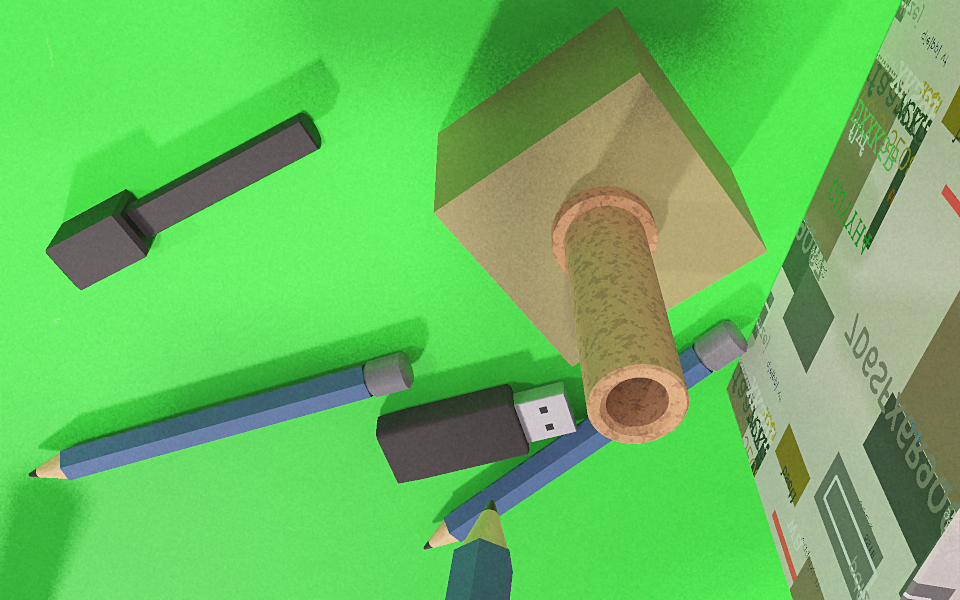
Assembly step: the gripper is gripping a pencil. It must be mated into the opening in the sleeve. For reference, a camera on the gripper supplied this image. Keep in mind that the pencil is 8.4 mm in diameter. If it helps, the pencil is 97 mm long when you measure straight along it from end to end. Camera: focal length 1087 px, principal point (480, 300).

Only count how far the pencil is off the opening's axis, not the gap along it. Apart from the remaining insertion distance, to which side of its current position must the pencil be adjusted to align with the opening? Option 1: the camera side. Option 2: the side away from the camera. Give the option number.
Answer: 1
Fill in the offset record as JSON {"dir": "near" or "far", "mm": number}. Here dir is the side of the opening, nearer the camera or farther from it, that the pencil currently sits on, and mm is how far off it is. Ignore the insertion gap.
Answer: {"dir": "far", "mm": 8}
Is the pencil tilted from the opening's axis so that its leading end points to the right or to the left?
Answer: right
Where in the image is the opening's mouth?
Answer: (638, 406)
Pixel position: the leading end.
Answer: (491, 502)
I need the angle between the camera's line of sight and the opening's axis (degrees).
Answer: 40 deg
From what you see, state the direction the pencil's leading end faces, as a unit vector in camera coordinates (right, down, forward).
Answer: [0.11, -0.55, 0.82]
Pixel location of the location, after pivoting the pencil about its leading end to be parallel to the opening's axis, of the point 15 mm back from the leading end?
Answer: (494, 586)
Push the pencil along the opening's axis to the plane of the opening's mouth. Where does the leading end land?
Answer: (491, 463)
